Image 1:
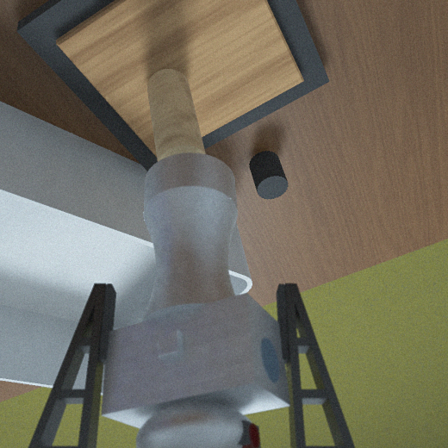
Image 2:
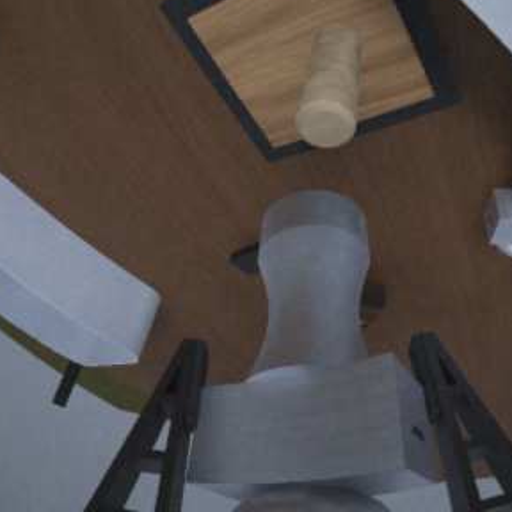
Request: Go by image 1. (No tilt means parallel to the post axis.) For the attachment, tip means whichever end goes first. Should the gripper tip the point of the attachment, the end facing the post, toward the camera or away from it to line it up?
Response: Away from it
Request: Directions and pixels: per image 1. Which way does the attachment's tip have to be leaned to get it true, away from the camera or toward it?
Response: Away
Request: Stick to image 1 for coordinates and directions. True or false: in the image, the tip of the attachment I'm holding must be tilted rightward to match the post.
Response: False
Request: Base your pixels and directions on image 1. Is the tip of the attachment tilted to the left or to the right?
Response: The tip is tilted to the right.
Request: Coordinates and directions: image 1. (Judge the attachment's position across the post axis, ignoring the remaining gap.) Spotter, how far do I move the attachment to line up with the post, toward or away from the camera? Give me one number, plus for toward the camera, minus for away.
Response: -14 mm
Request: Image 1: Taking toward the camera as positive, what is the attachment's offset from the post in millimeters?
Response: 14 mm
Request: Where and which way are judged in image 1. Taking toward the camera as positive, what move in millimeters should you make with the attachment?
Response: -14 mm
